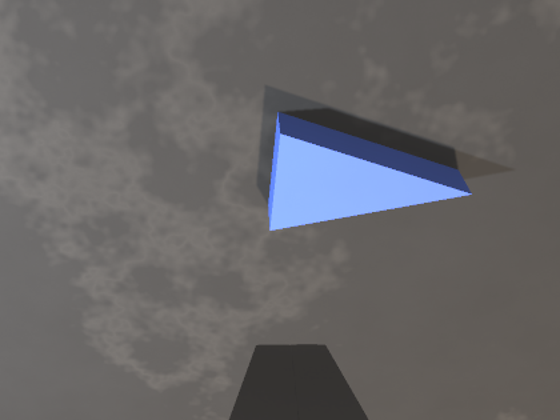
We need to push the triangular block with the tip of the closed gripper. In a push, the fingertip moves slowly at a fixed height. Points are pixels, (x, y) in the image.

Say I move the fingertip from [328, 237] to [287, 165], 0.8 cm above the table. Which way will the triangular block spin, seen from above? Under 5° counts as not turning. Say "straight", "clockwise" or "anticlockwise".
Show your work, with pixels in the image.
In the image, it goes mostly up.
The center of mass is at [337, 175].
The push's line passes left of the center of mass.
Pushing up, left of the center of mass, turns it clockwise.
Answer: clockwise
